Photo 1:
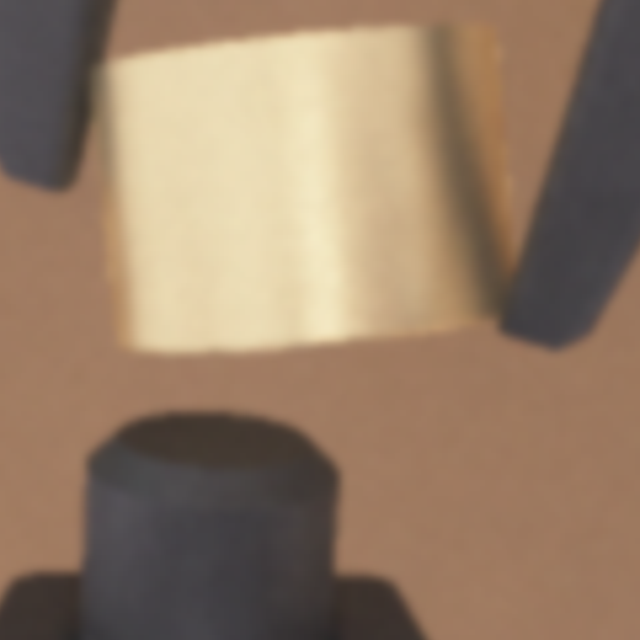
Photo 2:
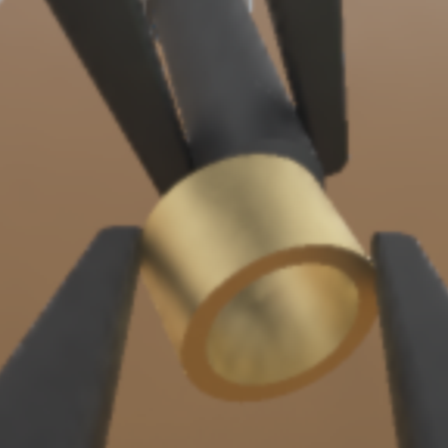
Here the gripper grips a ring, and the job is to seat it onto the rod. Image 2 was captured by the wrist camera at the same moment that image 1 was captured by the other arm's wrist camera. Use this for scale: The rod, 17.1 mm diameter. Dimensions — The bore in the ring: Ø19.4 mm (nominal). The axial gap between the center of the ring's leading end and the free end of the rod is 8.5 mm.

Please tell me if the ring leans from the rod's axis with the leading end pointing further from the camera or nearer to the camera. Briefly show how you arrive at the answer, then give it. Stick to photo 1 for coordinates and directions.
If it were straight, the ring would be seen about 76° from end-on
It's seen about 85° from end-on
Its back end leans 85 - 76 = 9° further from the camera, so its leading end points nearer to the camera
Final answer: Nearer
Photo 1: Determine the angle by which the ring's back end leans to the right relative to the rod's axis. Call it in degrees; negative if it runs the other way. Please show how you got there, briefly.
Leading end at x=316, y=327
10 mm back along its center line: x=302, y=170
If it were straight, that would be at x=328, y=171
The difference has a component of 25.2 px to the left
At about 15.93 px/mm, that's 25.2 / 15.93 = 1.6 mm
Its back end leans asin(1.6 / 10) = 9° that way, so its leading end points to the right
Final answer: -9
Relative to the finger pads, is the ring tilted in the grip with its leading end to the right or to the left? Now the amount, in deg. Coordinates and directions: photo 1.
22° right
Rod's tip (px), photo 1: x=215, y=438
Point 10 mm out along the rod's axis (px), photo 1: x=223, y=291
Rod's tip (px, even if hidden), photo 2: x=268, y=199
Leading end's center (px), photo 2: x=232, y=233
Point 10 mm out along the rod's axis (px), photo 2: x=283, y=240
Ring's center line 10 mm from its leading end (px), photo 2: x=260, y=284
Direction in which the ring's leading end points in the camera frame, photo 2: [-0.36, -0.58, 0.73]
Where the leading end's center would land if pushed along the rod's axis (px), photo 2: x=221, y=197
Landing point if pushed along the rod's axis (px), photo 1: x=307, y=454
